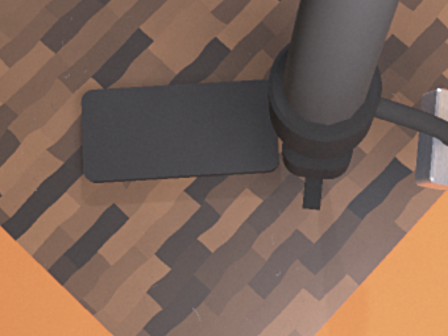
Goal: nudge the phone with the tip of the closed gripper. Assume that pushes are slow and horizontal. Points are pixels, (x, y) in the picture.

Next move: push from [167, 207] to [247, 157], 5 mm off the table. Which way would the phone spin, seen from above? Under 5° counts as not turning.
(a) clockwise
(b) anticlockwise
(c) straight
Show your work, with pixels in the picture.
In the picture, it goes mostly right.
The center of mass is at [180, 131].
The push's line passes below the center of mass.
Pushing right, below the center of mass, turns it counterclockwise.
Answer: b
